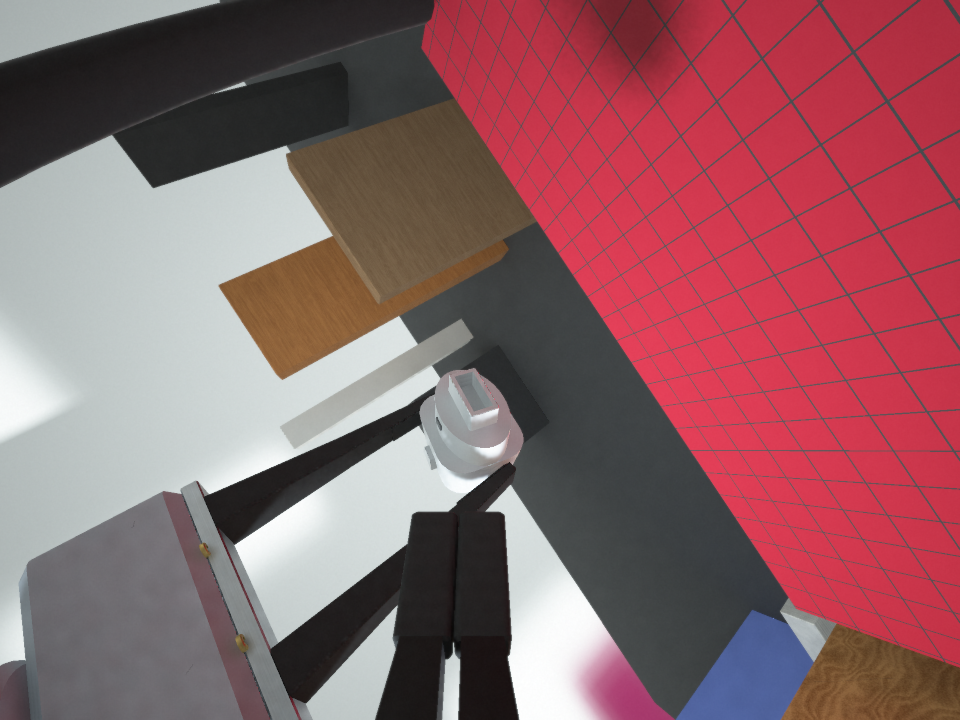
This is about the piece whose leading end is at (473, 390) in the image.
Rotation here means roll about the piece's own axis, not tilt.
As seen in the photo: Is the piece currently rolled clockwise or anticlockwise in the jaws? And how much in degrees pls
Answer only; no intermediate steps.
17° clockwise
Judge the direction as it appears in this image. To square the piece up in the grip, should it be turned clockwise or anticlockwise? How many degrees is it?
17° anticlockwise
